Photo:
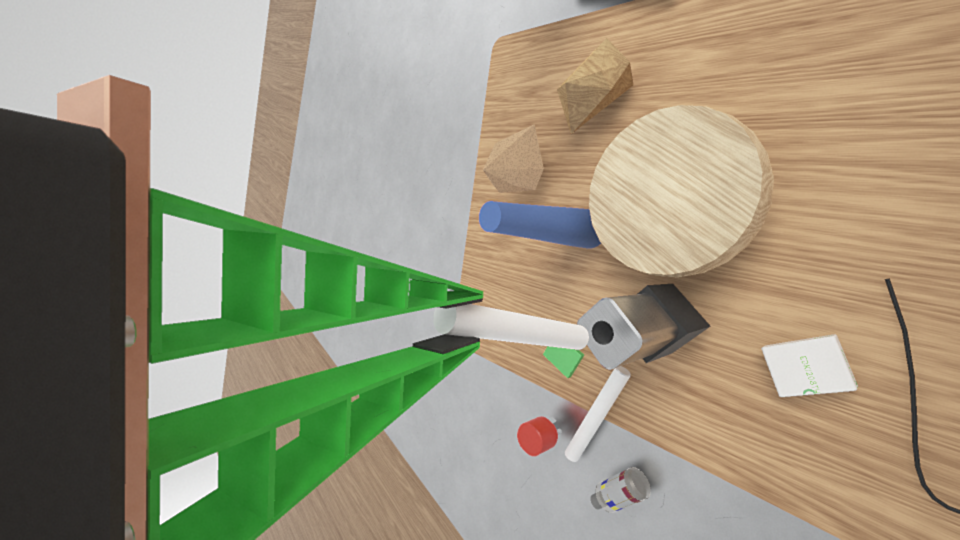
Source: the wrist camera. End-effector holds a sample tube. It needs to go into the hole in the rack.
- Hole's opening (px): (602, 332)
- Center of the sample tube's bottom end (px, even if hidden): (578, 337)
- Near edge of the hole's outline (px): (613, 330)
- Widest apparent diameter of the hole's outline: 25 px
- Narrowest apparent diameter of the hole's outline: 21 px
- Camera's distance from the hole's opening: 28.4 cm
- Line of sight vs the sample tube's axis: 30°
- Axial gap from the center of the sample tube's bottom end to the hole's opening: 28.6 mm
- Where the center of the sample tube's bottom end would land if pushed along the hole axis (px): (602, 332)

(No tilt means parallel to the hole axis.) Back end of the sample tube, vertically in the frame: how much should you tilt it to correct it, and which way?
11°, down

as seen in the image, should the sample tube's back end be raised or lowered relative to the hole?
it should be lowered.

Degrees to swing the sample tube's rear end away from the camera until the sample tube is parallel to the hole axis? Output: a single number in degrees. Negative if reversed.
+5

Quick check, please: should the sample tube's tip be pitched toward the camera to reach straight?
Yes
